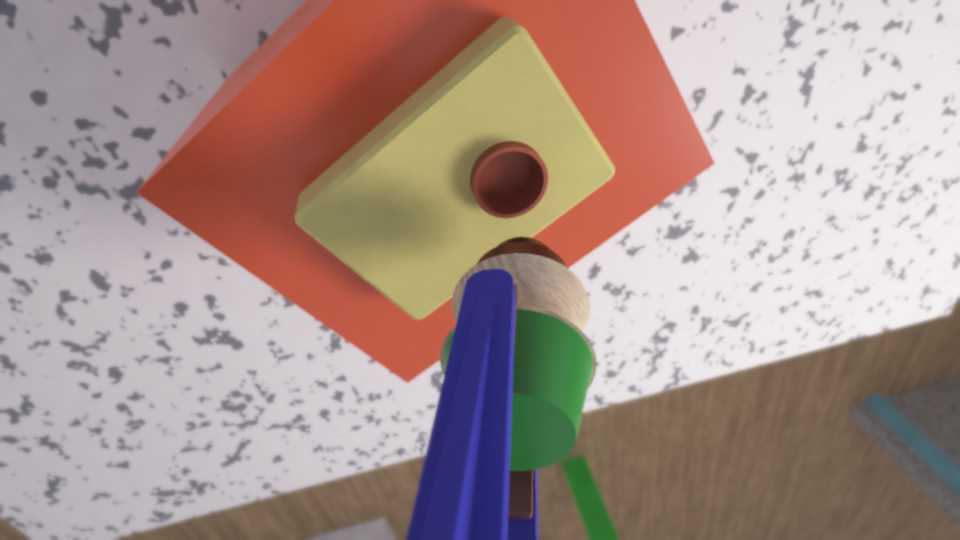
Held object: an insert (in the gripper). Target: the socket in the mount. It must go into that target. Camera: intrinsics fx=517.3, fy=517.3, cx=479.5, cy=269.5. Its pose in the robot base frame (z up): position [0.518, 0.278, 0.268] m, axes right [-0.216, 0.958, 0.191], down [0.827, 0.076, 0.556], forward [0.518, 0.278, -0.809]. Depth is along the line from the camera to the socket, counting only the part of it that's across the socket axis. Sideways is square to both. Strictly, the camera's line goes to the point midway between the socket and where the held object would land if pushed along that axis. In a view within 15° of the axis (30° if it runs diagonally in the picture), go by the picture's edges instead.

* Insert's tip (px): (522, 263)
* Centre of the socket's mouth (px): (510, 184)
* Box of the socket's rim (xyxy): [477, 151, 543, 214]
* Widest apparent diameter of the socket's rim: 69 px
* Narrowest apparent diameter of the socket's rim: 60 px
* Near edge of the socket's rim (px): (497, 155)
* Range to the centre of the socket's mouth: 14.6 cm
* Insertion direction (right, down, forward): [-0.19, -0.56, 0.81]
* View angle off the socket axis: 29°
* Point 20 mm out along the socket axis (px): (530, 218)
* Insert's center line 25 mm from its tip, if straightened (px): (549, 321)
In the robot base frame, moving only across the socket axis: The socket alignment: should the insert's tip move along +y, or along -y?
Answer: -y
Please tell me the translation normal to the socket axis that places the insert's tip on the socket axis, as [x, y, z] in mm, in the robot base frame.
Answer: [-17.4, -4.6, 0.0]
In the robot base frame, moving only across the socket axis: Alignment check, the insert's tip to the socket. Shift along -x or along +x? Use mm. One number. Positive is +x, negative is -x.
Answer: -17.4
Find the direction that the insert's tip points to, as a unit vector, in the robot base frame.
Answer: [-0.09, 0.27, -0.96]
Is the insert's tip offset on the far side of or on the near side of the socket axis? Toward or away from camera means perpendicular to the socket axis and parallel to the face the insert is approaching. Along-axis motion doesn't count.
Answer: Far side
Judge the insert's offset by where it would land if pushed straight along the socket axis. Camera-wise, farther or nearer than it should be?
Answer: Farther
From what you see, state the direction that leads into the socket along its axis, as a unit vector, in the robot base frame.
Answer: [0.00, 0.00, -1.00]
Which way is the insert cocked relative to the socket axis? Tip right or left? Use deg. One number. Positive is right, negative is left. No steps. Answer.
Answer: 16
